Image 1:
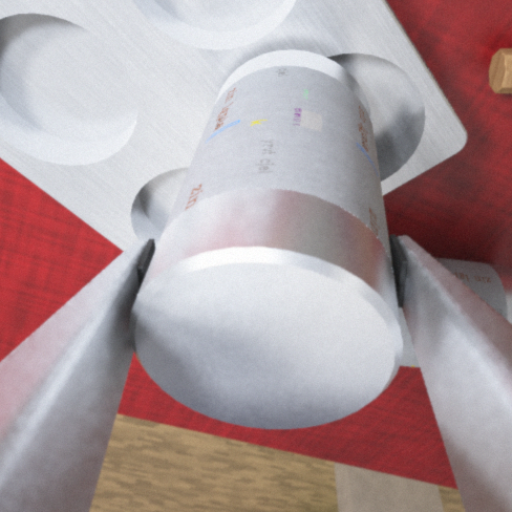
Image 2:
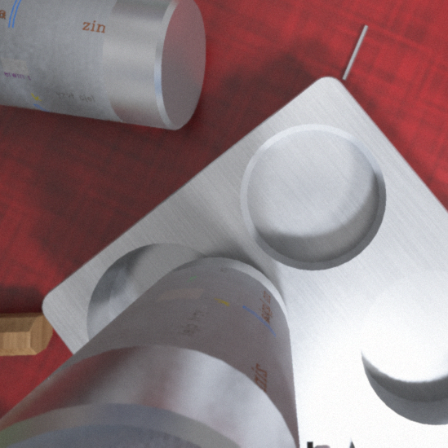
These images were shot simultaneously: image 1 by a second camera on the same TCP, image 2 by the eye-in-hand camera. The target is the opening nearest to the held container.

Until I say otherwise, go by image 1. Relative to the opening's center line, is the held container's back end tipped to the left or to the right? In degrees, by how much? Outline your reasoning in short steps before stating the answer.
Leading end at (292, 125)
50 mm back along its center line: (283, 193)
If it were straight, that would be at (296, 197)
The difference has a component of 11.8 px to the left
At about 2.91 px/mm, that's 11.8 / 2.91 = 4.1 mm
Its back end leans asin(4.1 / 50) = 5° that way, so its leading end points to the right
Final answer: Left, 5°

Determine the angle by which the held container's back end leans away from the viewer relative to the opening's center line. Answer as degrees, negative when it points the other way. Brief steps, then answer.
Leading end at (292, 125)
50 mm back along its center line: (283, 193)
If it were straight, that would be at (296, 197)
The difference has a component of 4.7 px toward the viewer
At about 2.36 px/mm, that's 4.7 / 2.36 = 2.0 mm
Its back end leans asin(2.0 / 50) = 2° that way, so its leading end points away from the viewer
Final answer: -2

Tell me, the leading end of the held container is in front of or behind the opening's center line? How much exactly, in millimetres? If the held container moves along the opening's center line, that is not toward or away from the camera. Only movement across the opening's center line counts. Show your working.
Image 1: leading end at (292, 125), opening at (346, 128)
Image 2: leading end at (213, 332), opening at (162, 318)
Let g be the gap along the axis, d the offset away from image 1's camera, and s the offset to the right in image 1
s ≈ -22.8 mm
In image 1 it looks -6.6 mm out along the axis: 0.5 g + 0.86 d + 0.08 s = -6.6
In image 2 it looks -11.4 mm out along the axis: 0.43 g - 0.46 d + 0.78 s = -11.4
Solving: g = 5.5 mm, d = -8.7 mm
Final answer: In front, 8.7 mm
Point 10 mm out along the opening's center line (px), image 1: (349, 140)
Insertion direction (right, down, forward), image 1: [-0.02, -0.62, 0.78]
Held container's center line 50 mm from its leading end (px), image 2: (188, 394)
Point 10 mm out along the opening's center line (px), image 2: (153, 326)
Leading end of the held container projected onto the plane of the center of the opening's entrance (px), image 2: (216, 328)
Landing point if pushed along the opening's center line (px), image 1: (291, 119)

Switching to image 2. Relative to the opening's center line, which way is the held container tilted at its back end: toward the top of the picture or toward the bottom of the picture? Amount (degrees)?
Down, 1°
